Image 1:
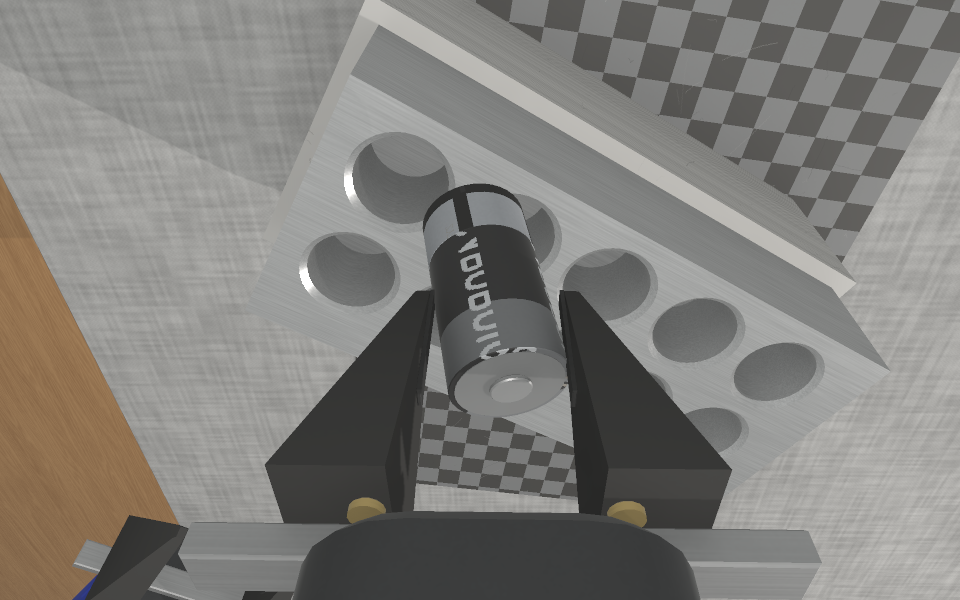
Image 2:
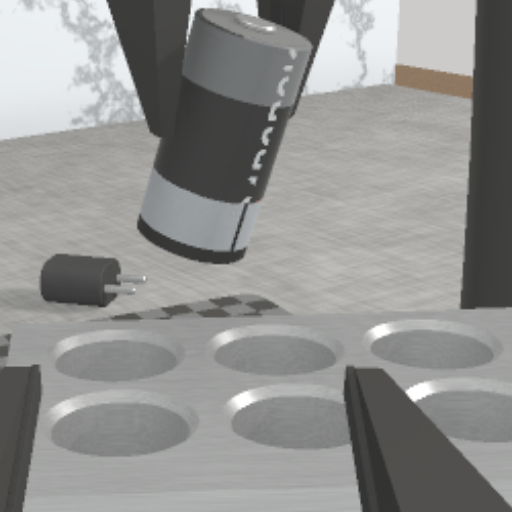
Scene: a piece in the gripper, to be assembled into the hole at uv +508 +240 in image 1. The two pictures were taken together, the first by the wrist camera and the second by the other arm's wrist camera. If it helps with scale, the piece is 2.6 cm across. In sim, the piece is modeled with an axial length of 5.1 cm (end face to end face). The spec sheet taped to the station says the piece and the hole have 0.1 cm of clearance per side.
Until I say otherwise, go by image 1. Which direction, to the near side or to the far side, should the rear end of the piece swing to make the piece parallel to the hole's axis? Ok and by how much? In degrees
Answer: near side, 13°
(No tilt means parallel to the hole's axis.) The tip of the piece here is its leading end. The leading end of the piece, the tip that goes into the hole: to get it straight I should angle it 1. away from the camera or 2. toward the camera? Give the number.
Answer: 1
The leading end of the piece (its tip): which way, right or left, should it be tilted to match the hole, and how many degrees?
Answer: Right, 11°
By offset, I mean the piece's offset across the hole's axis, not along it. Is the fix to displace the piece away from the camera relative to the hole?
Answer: Yes
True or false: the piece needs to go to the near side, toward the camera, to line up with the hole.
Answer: False
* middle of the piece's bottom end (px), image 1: [473, 222]
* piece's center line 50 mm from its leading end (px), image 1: [510, 386]
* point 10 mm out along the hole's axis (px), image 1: [509, 258]
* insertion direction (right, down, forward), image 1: [0.02, -0.60, 0.80]
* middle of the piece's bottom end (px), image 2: [190, 239]
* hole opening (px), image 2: [274, 348]
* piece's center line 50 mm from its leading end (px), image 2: [254, 27]
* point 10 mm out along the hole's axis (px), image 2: [275, 307]
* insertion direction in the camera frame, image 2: [0.02, 0.92, 0.39]
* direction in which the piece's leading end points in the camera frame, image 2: [-0.26, 0.85, 0.46]
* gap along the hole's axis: 23 mm
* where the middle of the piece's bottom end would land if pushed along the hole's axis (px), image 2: [191, 332]
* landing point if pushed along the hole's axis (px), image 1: [475, 181]
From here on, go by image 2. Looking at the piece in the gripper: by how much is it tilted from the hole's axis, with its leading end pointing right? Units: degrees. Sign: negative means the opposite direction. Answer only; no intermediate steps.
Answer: -16
